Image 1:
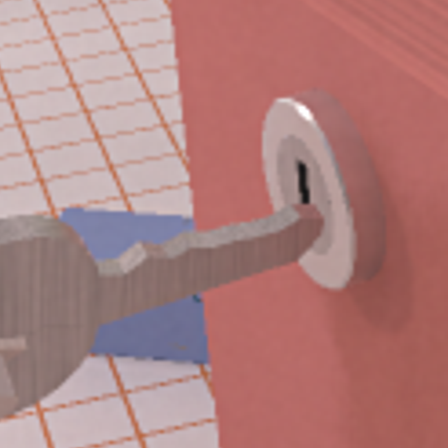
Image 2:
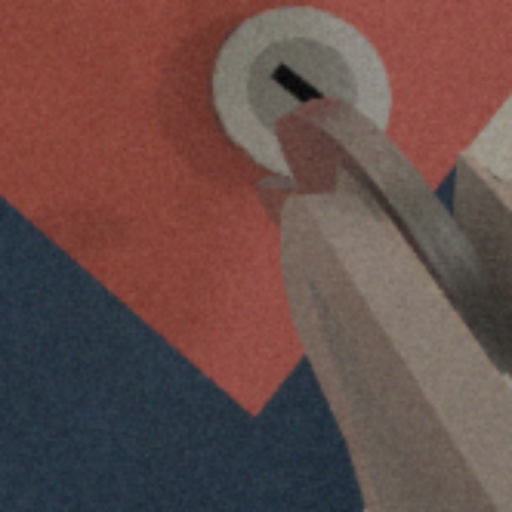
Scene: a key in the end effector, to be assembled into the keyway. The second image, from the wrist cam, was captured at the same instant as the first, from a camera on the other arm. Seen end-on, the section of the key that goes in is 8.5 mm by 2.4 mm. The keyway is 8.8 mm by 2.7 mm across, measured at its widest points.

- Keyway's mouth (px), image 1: (304, 194)
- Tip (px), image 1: (318, 219)
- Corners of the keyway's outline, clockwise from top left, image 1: (296, 156), (306, 165), (313, 232), (303, 223)
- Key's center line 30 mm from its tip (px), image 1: (67, 299)
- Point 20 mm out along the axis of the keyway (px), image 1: (149, 243)
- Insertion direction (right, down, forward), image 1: [0.88, -0.21, 0.42]
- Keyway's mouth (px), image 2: (302, 90)
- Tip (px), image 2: (274, 208)
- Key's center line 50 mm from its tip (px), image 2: (428, 242)
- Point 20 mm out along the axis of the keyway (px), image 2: (350, 82)
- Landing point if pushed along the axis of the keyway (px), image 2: (263, 206)
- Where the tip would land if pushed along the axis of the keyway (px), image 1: (364, 204)

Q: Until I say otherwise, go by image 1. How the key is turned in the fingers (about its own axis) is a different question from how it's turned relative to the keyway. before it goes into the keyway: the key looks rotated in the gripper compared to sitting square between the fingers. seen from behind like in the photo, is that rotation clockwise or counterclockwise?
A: counterclockwise

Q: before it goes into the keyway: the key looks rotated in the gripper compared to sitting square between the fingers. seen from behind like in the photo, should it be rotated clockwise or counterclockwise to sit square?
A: clockwise

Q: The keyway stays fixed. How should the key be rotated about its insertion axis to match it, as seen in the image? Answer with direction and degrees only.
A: counterclockwise 20 degrees

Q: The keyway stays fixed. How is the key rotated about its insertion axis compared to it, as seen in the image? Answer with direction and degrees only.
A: clockwise 20 degrees

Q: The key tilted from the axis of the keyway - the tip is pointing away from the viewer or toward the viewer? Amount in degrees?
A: 0 deg

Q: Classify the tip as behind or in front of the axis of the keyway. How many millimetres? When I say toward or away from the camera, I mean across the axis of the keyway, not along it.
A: In front, 16.2 mm
